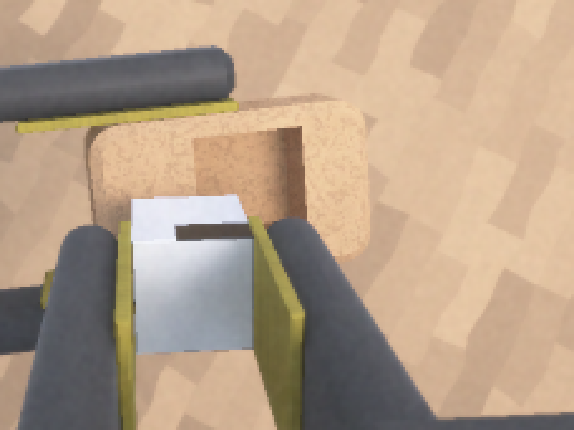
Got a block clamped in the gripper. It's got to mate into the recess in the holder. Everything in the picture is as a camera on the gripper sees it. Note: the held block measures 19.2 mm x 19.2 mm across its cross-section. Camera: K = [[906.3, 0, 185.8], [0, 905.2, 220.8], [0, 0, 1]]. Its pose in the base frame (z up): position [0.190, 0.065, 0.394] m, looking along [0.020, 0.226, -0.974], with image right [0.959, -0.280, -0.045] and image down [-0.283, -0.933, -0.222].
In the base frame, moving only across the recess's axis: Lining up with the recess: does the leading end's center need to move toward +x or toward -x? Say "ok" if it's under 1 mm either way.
+x
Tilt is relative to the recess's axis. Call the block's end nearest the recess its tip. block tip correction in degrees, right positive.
-7
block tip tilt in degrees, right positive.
7
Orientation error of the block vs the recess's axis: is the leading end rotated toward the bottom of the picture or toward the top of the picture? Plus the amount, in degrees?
up, 4 degrees
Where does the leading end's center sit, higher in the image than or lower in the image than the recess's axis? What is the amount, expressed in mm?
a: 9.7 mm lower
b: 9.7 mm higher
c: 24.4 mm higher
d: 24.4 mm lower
a
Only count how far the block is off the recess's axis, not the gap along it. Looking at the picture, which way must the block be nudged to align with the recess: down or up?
Up
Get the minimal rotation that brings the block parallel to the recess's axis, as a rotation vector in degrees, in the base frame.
[-2, 7, 4]
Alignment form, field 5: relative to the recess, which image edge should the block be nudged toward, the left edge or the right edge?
Right edge
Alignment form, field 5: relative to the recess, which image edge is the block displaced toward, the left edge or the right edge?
Left edge
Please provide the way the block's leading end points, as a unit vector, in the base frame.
[0.05, 0.50, -0.86]
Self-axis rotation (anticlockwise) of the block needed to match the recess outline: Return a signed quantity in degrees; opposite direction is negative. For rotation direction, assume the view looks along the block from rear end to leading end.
4
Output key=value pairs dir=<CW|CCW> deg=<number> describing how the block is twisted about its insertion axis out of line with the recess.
dir=CW deg=4
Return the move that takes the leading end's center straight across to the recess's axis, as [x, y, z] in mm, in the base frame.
[15.9, 5.6, 1.4]
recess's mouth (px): (251, 187)
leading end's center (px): (185, 246)
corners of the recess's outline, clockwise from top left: (192, 139), (301, 125), (308, 233), (202, 248)
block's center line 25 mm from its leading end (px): (194, 296)
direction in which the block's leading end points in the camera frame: [-0.06, -0.29, 0.96]
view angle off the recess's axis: 18 degrees
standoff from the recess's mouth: 5.4 mm
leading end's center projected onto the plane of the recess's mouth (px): (180, 239)
